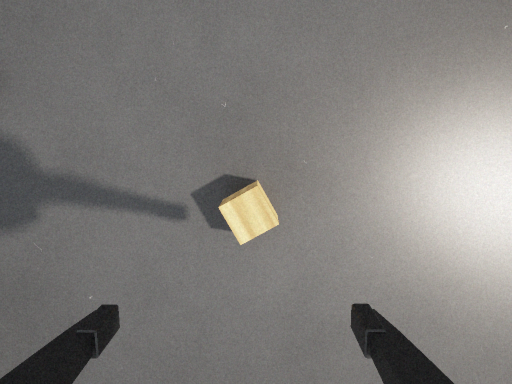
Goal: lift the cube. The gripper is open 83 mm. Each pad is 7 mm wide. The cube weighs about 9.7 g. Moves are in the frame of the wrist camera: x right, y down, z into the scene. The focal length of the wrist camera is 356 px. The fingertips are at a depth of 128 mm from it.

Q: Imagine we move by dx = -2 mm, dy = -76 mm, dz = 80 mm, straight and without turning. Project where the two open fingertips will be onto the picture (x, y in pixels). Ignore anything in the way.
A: (168, 138) and (310, 137)

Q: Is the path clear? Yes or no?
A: Yes
